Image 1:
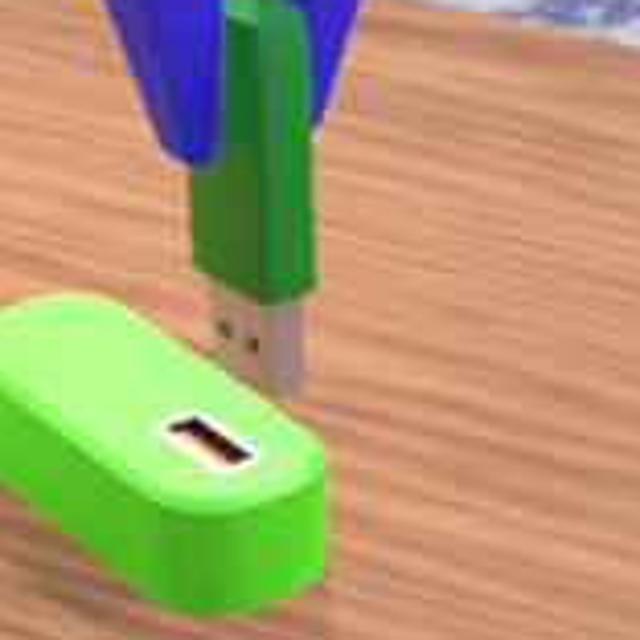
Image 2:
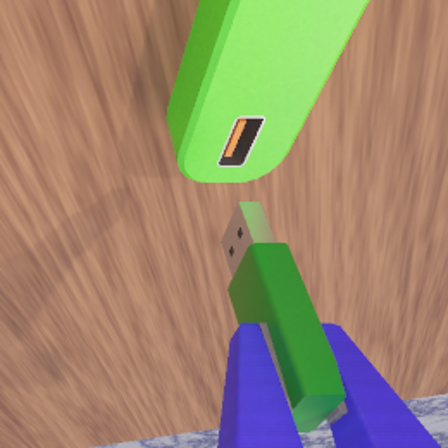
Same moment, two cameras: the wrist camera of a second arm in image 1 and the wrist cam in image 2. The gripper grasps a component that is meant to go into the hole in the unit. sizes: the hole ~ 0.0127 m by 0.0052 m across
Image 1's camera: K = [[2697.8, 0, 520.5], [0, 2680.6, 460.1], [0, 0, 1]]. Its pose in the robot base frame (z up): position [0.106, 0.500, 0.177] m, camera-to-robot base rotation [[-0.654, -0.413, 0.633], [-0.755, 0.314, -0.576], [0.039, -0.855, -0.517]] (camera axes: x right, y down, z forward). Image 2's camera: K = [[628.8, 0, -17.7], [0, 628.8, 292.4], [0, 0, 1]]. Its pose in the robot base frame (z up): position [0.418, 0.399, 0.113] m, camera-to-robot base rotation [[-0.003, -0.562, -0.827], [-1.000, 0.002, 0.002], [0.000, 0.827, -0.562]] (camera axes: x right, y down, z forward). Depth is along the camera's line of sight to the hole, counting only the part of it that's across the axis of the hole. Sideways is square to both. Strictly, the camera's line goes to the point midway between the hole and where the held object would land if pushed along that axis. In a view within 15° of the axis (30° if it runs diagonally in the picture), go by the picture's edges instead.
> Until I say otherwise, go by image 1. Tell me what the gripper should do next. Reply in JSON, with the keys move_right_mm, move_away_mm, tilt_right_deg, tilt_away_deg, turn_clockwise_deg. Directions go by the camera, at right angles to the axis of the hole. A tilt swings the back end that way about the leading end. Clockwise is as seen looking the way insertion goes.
{"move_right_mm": -5.7, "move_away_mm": 7.9, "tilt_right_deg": 2, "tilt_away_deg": -3, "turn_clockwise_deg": 0}
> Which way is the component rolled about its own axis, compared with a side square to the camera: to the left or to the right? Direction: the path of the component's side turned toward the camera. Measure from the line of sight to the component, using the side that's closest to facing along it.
right
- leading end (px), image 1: (258, 378)
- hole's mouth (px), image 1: (209, 442)
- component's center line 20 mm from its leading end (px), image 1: (251, 212)
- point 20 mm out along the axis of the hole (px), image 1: (205, 289)
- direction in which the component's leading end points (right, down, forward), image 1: [-0.01, 0.88, 0.47]
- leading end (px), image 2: (239, 221)
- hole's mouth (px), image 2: (240, 142)
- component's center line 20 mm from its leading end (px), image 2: (267, 299)
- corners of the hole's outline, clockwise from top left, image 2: (237, 117), (264, 117), (242, 165), (217, 165)
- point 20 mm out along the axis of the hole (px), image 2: (265, 216)
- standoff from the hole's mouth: 12.9 mm
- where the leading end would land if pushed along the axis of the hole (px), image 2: (225, 176)
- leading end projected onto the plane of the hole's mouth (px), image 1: (259, 476)
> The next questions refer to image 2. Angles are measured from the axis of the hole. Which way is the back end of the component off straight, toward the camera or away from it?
Toward the camera, by 3°.
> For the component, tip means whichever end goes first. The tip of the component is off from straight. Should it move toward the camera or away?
toward
